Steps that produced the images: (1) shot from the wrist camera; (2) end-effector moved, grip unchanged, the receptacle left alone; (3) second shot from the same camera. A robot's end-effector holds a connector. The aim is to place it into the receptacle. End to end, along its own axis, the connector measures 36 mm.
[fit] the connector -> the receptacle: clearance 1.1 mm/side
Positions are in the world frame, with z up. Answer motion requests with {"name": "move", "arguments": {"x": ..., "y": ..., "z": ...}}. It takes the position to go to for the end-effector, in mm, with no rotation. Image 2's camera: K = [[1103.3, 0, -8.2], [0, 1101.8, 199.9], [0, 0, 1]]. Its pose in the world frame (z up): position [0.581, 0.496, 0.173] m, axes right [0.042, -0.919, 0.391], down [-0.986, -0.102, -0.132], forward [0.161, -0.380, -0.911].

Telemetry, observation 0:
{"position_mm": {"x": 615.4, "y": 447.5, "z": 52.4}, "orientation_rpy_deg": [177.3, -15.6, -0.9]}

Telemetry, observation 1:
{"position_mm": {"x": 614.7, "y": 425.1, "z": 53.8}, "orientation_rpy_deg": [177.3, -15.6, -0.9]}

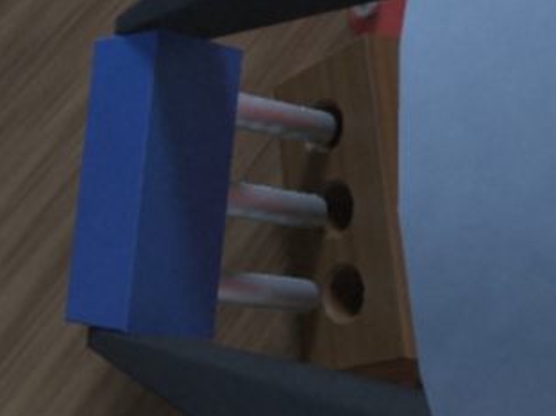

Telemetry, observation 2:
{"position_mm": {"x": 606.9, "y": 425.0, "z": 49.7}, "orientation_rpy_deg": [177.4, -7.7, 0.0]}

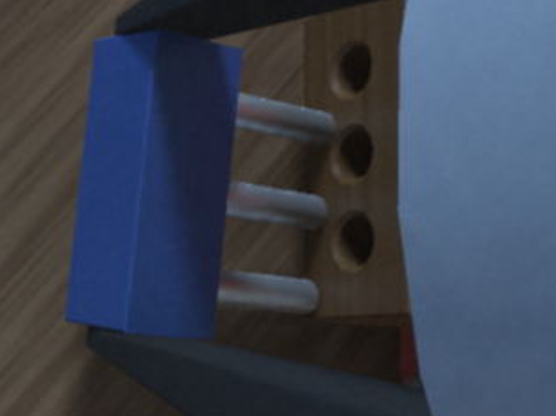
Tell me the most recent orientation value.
[177.4, -7.7, 0.0]

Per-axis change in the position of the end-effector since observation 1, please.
{"x": -7.8, "y": -0.1, "z": -4.1}

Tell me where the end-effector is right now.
{"x": 606.9, "y": 425.0, "z": 49.7}
